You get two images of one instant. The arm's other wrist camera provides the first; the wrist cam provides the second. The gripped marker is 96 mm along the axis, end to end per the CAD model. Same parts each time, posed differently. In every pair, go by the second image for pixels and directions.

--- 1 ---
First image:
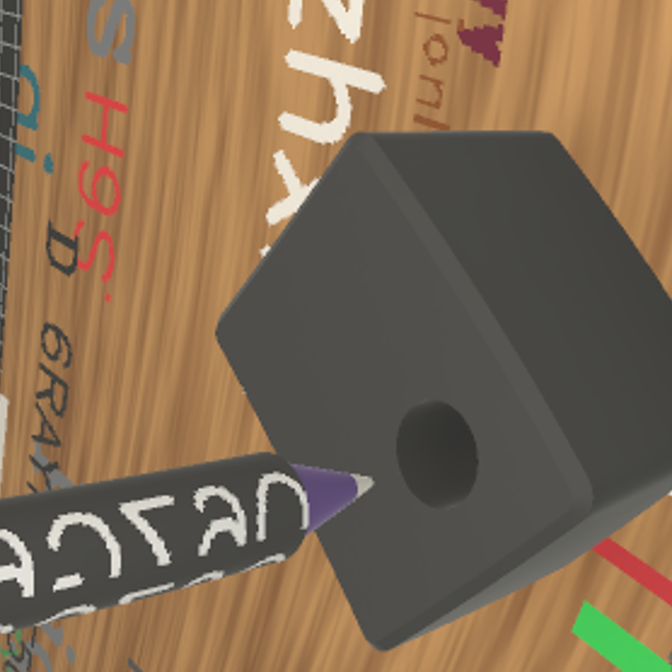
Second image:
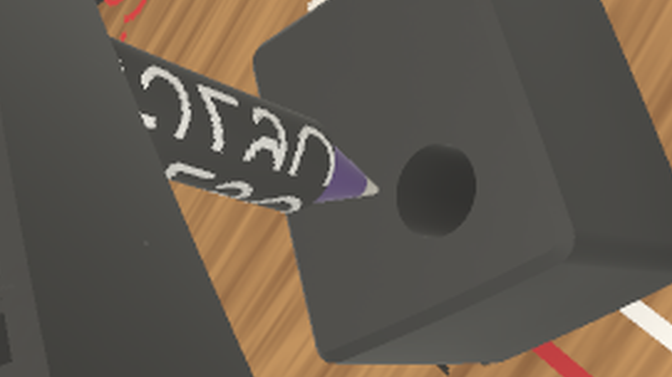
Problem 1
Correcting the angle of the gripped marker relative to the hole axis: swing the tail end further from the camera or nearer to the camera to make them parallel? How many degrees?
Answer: 5.0° further
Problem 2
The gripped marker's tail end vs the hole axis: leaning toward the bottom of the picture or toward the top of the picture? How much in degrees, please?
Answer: 3.4° up
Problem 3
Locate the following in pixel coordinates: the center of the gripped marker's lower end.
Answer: (374, 189)

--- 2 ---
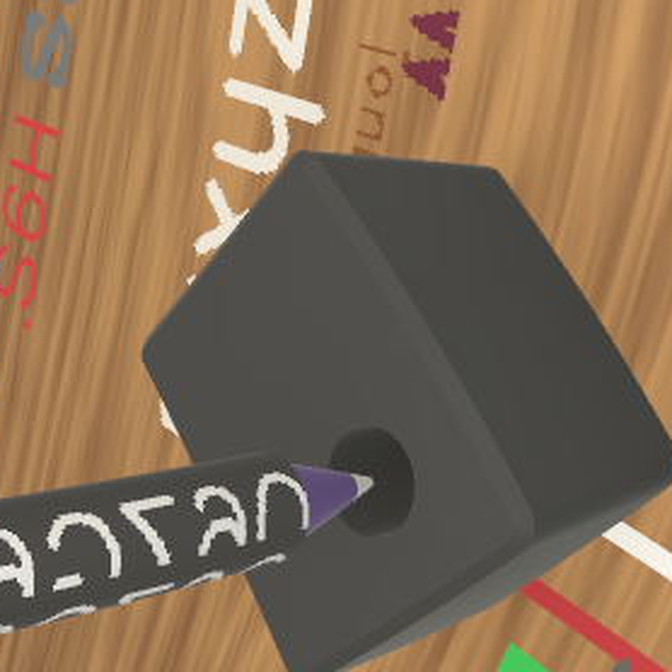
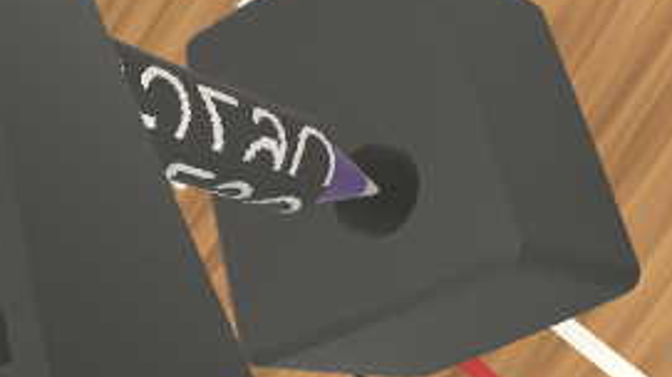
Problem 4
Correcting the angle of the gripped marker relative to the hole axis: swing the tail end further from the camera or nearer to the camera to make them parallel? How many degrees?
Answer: 0.0°
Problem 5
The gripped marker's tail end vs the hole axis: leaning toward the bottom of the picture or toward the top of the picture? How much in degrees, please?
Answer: 0.0°
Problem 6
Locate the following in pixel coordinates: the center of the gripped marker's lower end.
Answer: (374, 189)

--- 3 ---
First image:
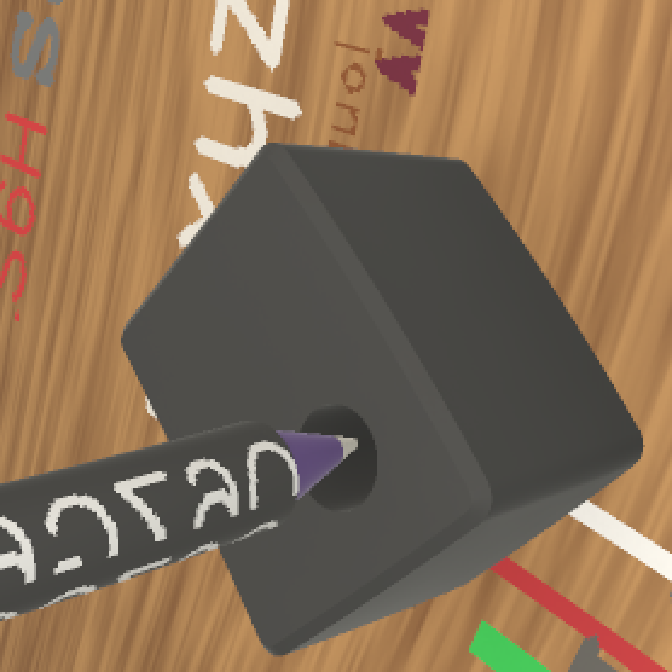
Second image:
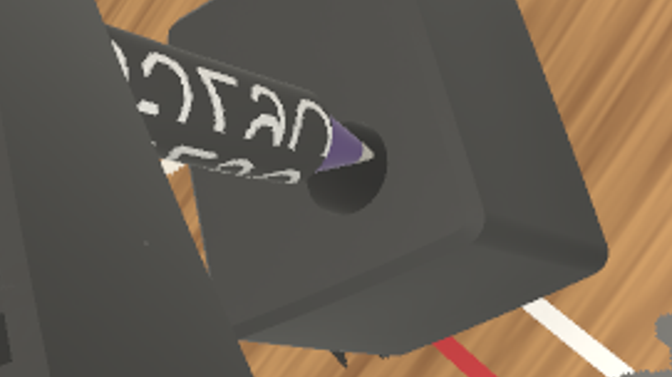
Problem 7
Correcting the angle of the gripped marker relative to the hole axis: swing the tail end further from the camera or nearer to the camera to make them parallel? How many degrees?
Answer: 2.3° further
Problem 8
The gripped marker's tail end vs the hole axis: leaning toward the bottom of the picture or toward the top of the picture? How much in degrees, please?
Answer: 3.5° down
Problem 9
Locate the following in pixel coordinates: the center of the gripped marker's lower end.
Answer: (369, 155)

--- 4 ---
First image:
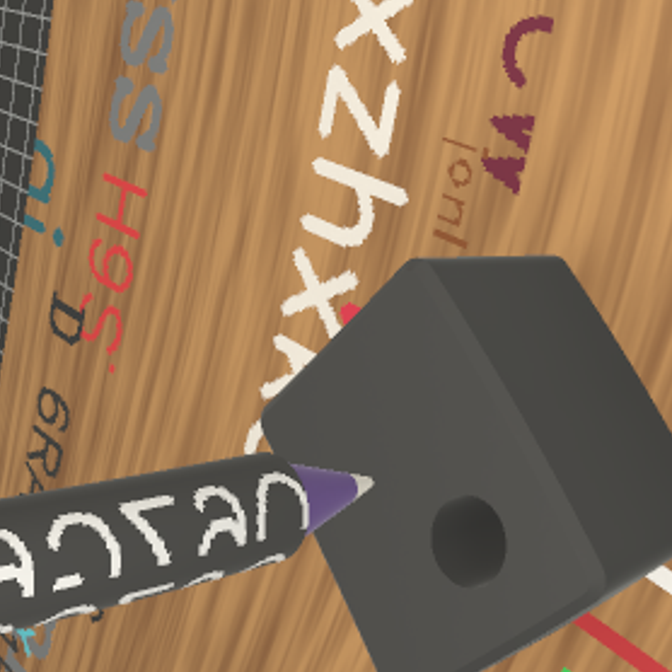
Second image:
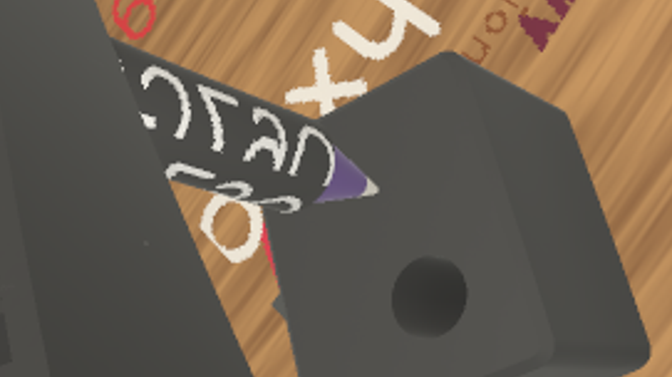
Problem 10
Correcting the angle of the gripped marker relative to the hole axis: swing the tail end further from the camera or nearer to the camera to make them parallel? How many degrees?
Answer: 0.0°
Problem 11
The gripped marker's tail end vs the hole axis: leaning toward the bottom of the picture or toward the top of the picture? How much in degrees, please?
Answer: 0.0°
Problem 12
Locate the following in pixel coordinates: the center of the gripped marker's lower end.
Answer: (374, 189)

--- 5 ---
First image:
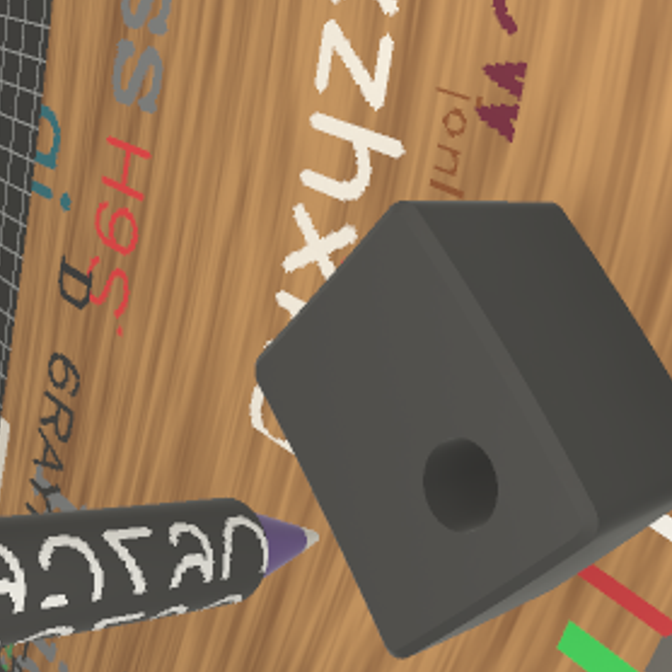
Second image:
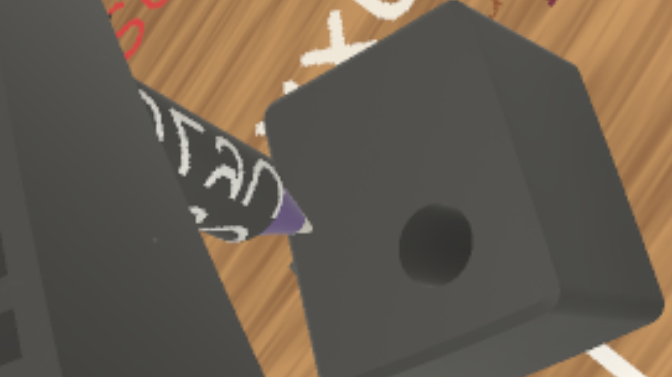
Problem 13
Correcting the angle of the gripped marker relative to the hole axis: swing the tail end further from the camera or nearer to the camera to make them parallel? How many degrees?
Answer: 8.7° further
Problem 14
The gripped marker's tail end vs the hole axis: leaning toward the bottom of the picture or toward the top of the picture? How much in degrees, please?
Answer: 6.7° up
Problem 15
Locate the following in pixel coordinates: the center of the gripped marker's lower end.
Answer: (308, 228)

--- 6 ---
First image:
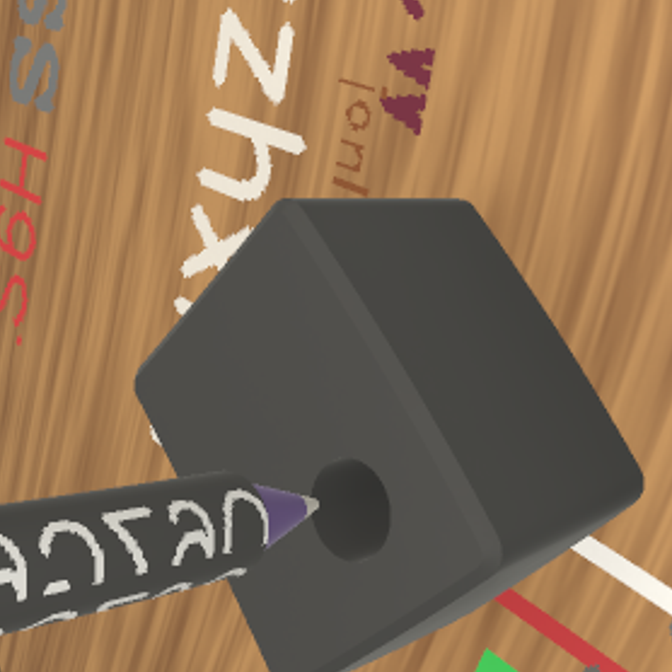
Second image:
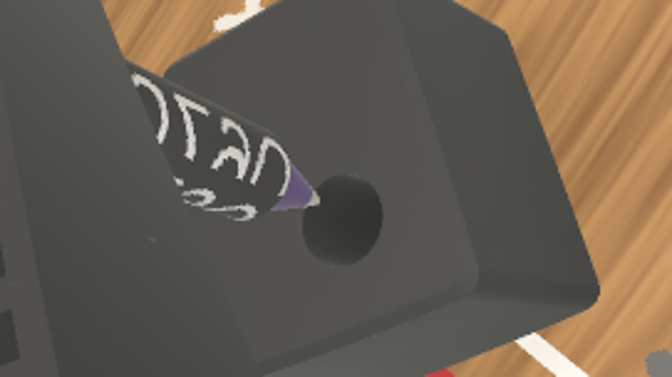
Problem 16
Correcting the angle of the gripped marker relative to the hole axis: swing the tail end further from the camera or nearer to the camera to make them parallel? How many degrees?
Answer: 6.0° further
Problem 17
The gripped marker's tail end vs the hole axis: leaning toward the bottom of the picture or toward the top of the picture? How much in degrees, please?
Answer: 3.8° up
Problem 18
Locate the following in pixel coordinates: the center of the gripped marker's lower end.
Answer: (316, 200)
